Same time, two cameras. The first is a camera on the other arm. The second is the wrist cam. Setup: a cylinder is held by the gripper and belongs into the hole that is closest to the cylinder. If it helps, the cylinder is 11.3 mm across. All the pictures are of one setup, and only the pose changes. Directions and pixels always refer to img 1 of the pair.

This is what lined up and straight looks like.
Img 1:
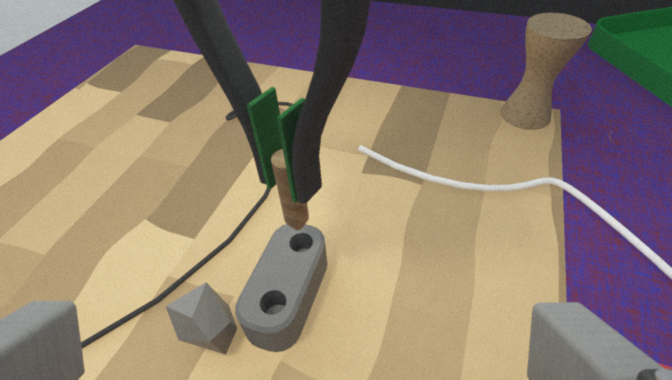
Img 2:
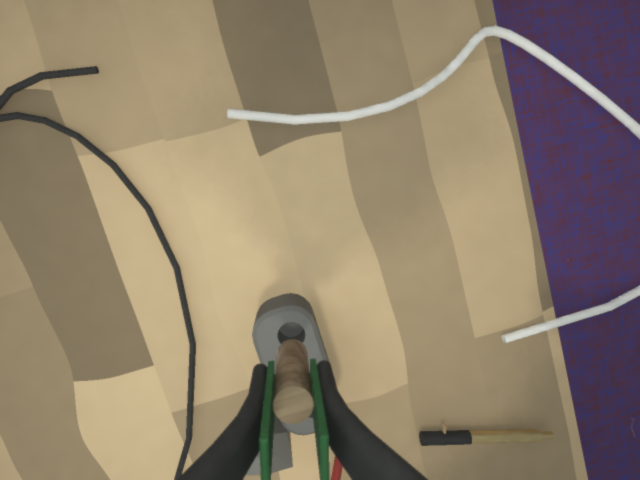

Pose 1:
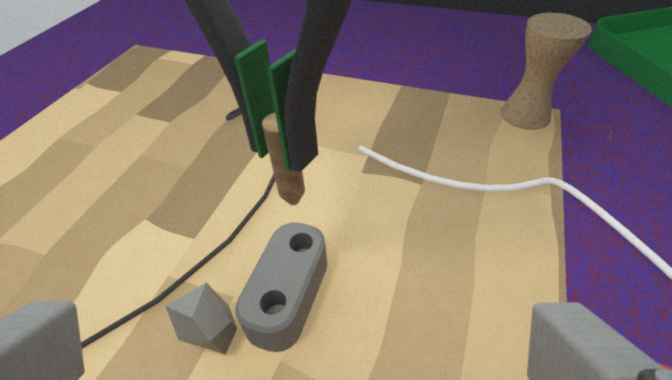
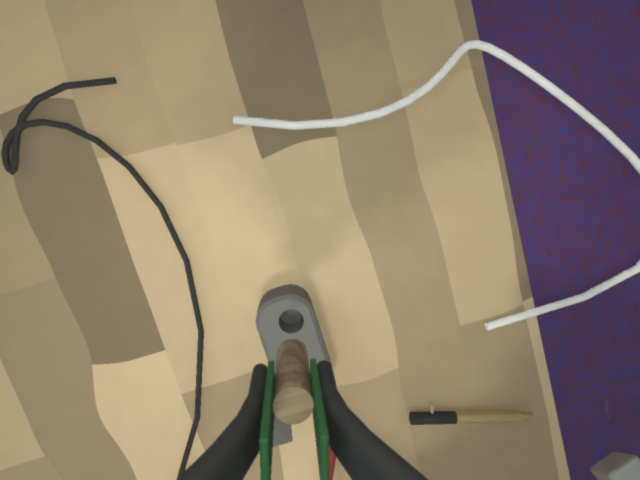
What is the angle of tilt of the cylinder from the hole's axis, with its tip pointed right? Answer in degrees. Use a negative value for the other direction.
1
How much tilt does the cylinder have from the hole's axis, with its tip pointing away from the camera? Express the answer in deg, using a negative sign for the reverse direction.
0

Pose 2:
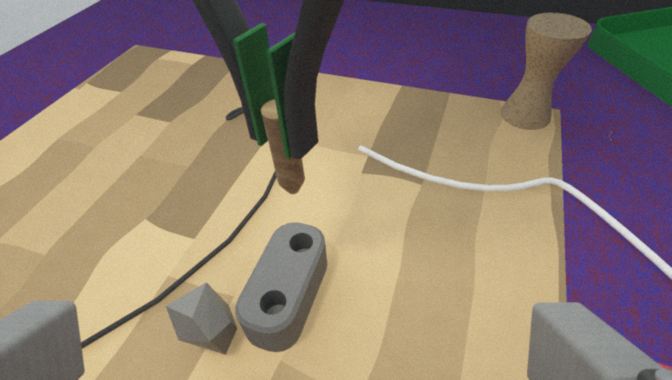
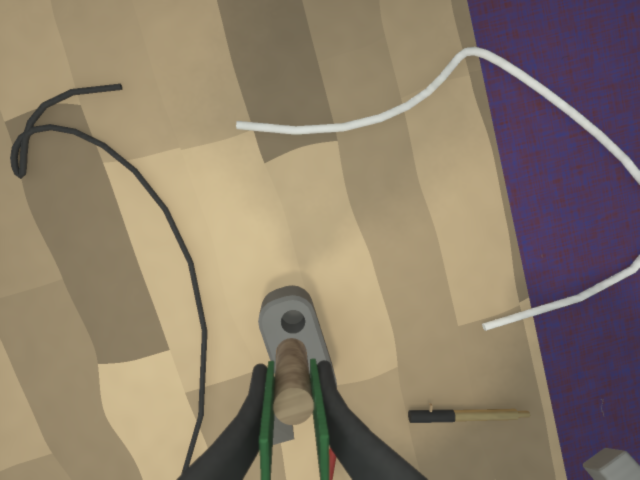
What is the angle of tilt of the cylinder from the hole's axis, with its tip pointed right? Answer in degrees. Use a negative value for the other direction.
1
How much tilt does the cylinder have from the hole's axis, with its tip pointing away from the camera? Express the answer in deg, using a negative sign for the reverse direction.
1

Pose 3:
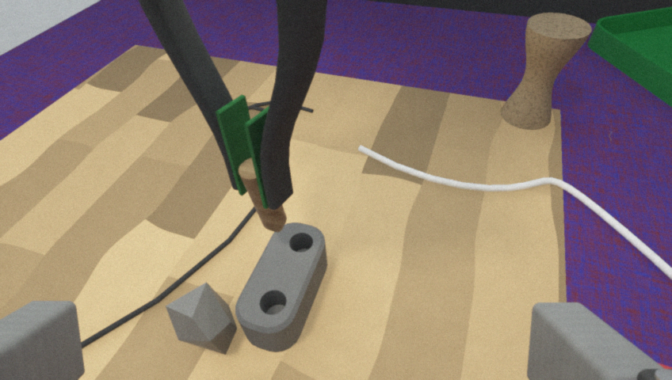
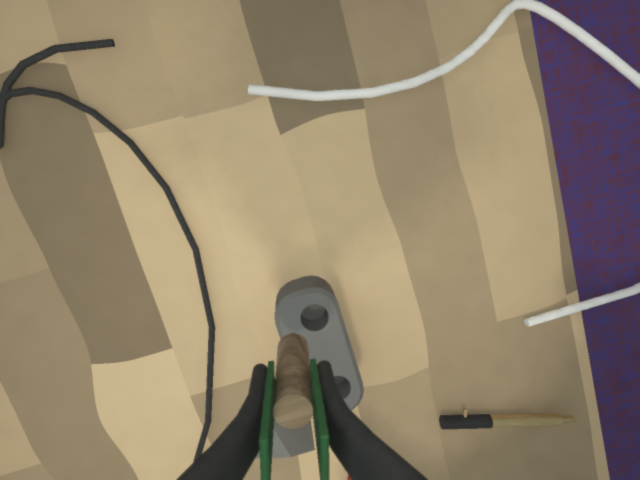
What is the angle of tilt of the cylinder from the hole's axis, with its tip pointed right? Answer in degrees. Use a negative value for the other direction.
5
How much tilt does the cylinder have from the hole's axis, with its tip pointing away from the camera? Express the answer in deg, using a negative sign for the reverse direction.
3

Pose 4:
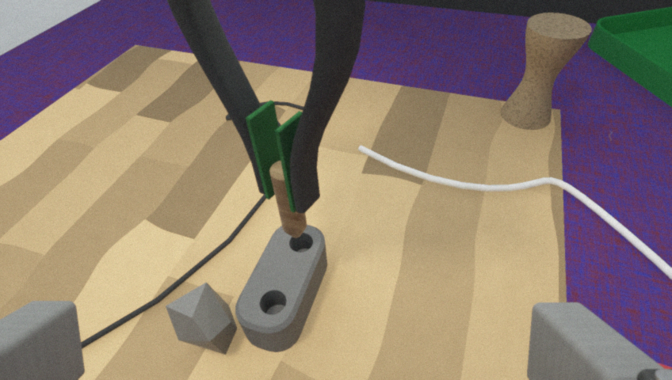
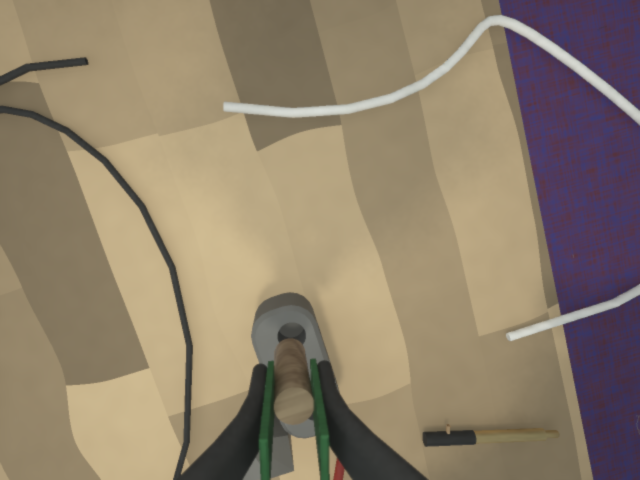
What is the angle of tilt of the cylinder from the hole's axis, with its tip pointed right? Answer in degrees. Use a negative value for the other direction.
0
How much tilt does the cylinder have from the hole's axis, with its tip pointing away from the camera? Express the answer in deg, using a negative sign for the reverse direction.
1

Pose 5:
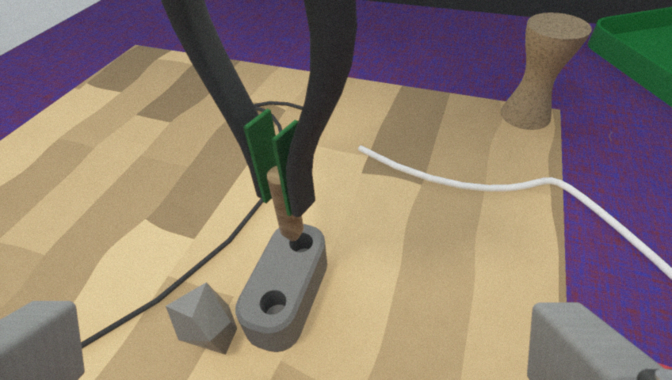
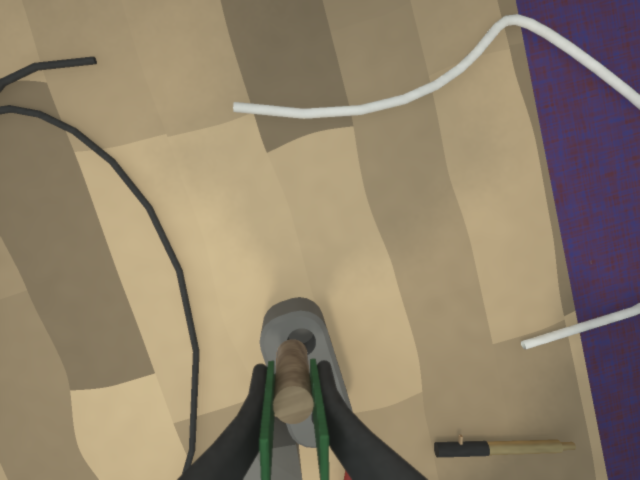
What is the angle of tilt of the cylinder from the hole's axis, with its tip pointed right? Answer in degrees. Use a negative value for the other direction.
0
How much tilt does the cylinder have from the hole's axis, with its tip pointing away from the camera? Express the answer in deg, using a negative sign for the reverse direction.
0
